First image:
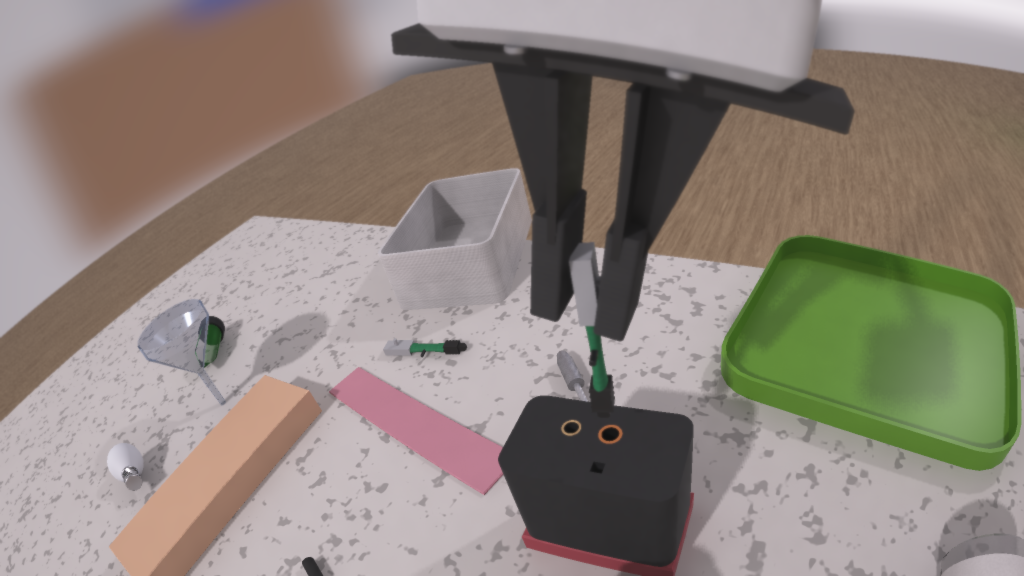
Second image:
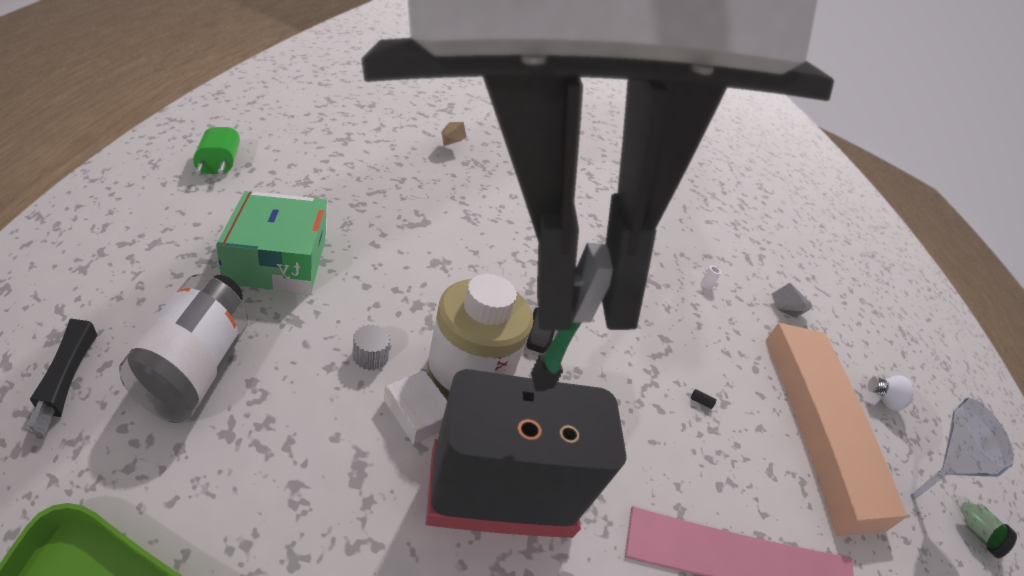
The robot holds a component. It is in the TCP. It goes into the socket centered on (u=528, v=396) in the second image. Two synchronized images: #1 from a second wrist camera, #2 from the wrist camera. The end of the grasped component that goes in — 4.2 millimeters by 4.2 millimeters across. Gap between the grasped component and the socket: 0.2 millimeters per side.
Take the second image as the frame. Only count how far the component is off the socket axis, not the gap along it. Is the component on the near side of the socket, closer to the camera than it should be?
Yes

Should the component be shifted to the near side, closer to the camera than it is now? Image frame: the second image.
No

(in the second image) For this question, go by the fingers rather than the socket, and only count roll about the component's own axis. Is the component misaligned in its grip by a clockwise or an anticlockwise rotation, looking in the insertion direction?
Anticlockwise

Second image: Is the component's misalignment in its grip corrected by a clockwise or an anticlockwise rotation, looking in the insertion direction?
Clockwise

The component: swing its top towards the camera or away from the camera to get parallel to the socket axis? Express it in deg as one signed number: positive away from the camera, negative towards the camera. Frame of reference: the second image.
3

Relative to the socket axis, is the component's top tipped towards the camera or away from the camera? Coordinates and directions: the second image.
towards

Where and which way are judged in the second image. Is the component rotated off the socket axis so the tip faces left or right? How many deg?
left, 1 deg

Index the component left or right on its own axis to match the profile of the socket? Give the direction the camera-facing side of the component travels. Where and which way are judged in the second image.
left

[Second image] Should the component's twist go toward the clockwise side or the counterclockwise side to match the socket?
clockwise
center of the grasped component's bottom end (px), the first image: [604, 415]
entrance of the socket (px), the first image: [597, 467]
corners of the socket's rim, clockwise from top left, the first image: [593, 461], [605, 463], [601, 473], [589, 471]
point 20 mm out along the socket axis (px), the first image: [591, 433]
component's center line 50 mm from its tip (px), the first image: [588, 293]
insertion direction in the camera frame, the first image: [0.22, 0.81, 0.55]
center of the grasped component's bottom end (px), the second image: [538, 388]
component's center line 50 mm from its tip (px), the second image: [585, 290]
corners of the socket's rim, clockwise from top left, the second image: [522, 391], [533, 392], [534, 401], [522, 400]
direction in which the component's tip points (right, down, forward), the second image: [-0.24, 0.70, 0.67]
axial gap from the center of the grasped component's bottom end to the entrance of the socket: 18 mm
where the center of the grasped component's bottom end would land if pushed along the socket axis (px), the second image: [525, 416]
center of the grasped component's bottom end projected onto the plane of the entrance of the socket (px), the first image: [609, 446]

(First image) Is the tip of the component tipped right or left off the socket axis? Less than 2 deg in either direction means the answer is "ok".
ok

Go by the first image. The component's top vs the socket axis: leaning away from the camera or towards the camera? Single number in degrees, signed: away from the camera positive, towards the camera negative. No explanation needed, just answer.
3
